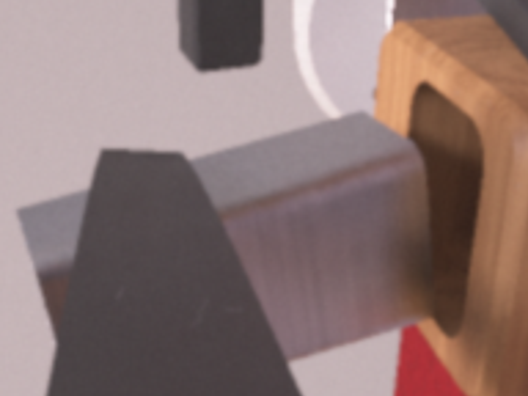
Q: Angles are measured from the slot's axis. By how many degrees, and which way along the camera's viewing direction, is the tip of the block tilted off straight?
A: 3° away from the camera

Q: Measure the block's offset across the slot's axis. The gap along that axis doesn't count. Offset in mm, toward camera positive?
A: -5 mm

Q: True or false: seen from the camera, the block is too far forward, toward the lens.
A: False

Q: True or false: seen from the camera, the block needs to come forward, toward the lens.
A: True

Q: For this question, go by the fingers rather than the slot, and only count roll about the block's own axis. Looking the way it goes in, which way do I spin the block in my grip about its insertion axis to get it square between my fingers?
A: Clockwise

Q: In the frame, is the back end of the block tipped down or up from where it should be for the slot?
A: down

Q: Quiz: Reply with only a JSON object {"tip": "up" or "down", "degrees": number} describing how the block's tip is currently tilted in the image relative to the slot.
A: {"tip": "up", "degrees": 11}

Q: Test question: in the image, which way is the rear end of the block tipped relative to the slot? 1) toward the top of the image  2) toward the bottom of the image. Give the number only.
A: 2
